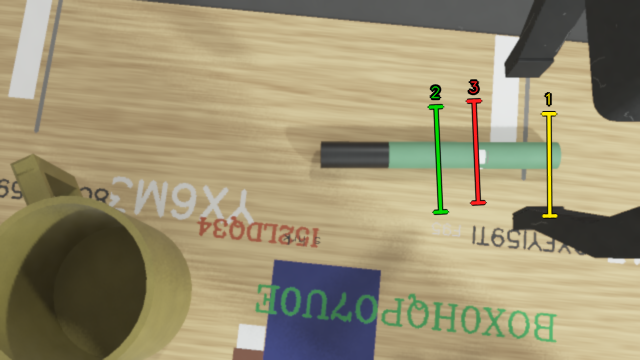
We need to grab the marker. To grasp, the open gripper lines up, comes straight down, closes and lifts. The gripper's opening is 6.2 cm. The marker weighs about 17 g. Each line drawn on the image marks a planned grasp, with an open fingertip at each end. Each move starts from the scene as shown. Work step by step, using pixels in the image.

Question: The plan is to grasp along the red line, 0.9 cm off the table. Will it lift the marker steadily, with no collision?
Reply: Open fingertips: [478, 202] and [474, 101]
Way in: clear.
The fingers overlap it by 0.7 cm from their tips.
Width at the pads: 1.5 cm
Once gripped, the pads press on it about 10° from head-on.
Weight: about 17 g
Center of mass: [438, 155], 2.2 cm horizontally from the middle of where it's gripped
The pads can hold that.
Answer: Yes

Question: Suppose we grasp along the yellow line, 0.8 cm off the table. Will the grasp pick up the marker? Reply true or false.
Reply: Open fingertips: [549, 215] and [549, 113]
Way in: clear.
The fingers overlap it by 0.8 cm from their tips.
Width at the pads: 1.5 cm
Once gripped, the pads press on it about 5° from head-on.
Weight: about 17 g
Center of mass: [438, 155], 6.6 cm horizontally from the middle of where it's gripped
The pads can hold that.
Answer: true
